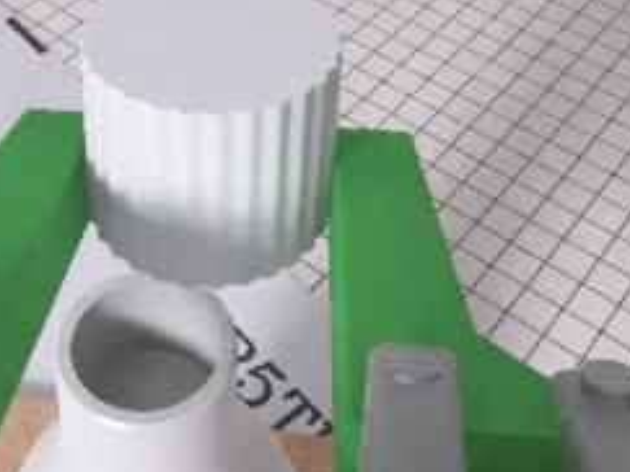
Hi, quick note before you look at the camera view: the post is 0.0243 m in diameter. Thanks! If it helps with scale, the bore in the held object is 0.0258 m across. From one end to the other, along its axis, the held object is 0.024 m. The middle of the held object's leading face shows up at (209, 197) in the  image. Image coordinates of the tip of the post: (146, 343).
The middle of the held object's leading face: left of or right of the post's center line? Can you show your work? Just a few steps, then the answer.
Bottom at (209, 197), post at (146, 343)
Gap along the axis ≈ 24.2 mm
Pushed straight on, it lands at (210, 323)
Its miss has a component of 65.0 px right
Scale that way ≈ 7.53 px/mm
Offset = 65.0 / 7.53 = 8.6 mm
Final answer: Right

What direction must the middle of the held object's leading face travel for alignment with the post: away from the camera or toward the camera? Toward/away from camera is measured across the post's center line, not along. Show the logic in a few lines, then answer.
Bottom at (209, 197), post at (146, 343)
Gap along the axis ≈ 24.2 mm
Pushed straight on, it lands at (210, 323)
Its miss has a component of 16.1 px away from the camera
Scale that way ≈ 6.43 px/mm
Offset = 16.1 / 6.43 = 2.5 mm
Final answer: Toward

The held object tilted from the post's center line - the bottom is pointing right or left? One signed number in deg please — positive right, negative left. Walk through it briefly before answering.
Bottom at (209, 197)
20 mm back along its center line: (211, 63)
If it were straight, that would be at (209, 73)
The difference has a component of 3.2 px right
At about 8.74 px/mm, that's 3.2 / 8.74 = 0.4 mm
Its top leans asin(0.4 / 20) = 1° that way, so its bottom points left
Final answer: -1

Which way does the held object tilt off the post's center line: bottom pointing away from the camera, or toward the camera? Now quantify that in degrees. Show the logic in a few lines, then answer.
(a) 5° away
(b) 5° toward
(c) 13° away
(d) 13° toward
Bottom at (209, 197)
20 mm back along its center line: (211, 63)
If it were straight, that would be at (209, 73)
The difference has a component of 10.9 px away from the camera
At about 5.82 px/mm, that's 10.9 / 5.82 = 1.9 mm
Its top leans asin(1.9 / 20) = 5° that way, so its bottom points toward the camera
Final answer: b

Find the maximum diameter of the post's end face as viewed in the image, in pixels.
177 px

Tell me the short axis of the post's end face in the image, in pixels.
151 px

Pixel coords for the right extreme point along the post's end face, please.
(234, 338)

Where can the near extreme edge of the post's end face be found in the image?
(146, 424)

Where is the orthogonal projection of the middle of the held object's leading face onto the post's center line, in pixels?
(139, 216)
